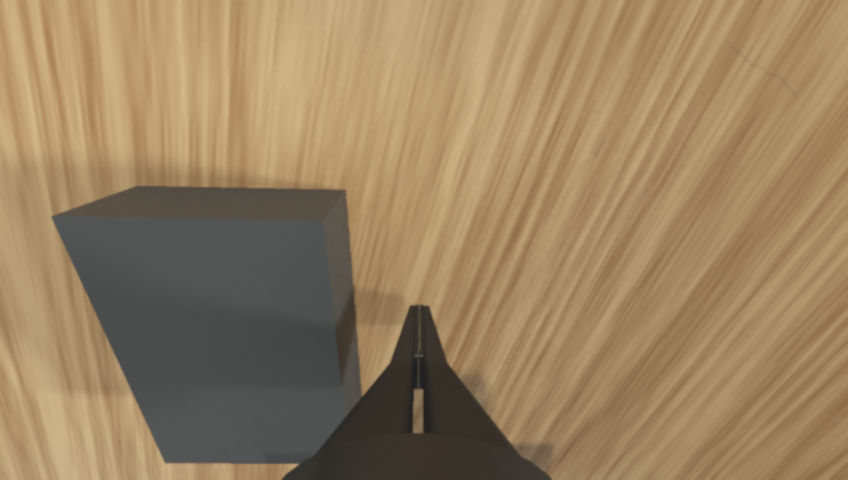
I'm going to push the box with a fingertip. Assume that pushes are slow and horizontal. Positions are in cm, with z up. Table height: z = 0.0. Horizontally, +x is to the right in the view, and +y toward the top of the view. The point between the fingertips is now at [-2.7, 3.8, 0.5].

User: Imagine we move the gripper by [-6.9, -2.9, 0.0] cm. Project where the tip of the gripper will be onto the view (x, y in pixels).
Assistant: [267, 372]

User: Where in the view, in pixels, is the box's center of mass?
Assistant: [250, 334]

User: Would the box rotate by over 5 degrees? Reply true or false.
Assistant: true

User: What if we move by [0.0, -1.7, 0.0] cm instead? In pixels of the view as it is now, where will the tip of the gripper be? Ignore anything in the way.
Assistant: [419, 350]

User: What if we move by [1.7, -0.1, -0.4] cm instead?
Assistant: [458, 314]

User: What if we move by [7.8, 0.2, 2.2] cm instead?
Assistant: [638, 353]

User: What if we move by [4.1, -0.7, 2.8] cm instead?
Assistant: [535, 386]

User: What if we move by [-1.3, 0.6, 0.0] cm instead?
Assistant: [386, 308]
